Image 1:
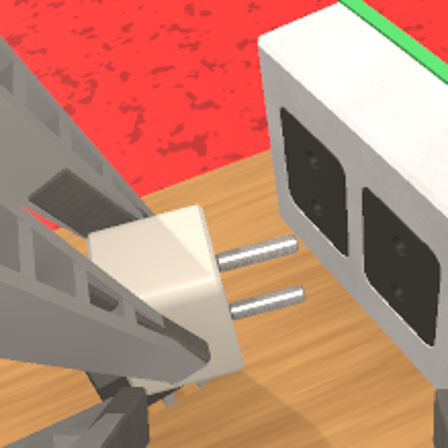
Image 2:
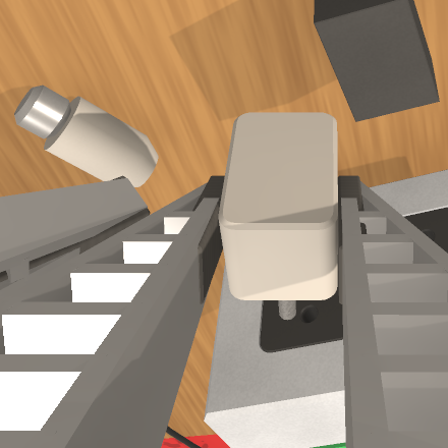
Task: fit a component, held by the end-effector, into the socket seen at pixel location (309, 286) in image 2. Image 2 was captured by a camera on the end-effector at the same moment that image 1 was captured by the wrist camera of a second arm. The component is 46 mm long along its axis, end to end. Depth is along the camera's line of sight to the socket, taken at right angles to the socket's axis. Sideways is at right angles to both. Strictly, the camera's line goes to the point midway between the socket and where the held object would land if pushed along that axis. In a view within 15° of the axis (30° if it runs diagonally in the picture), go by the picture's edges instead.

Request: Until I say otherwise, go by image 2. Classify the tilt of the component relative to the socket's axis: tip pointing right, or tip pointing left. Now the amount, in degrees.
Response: 17° left
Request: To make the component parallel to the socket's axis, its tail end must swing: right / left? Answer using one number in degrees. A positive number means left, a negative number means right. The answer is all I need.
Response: 17
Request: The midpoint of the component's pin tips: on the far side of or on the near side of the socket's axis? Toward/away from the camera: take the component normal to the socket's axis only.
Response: Near side
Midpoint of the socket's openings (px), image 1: [398, 269]
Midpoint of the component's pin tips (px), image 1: [300, 268]
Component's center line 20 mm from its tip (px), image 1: [217, 290]
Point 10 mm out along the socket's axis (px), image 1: [366, 288]
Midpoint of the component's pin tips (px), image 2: [289, 282]
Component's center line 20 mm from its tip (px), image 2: [286, 234]
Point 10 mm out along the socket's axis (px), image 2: [298, 268]
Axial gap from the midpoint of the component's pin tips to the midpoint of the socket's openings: 25.8 mm
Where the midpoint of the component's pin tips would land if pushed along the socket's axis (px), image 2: [321, 331]
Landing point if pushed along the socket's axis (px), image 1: [389, 219]
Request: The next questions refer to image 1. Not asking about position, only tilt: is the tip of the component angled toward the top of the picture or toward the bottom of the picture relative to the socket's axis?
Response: Down
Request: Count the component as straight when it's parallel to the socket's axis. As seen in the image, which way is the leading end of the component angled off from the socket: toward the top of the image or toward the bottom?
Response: bottom
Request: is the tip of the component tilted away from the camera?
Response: no
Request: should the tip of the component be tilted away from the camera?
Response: yes
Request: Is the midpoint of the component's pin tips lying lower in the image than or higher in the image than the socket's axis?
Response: Higher
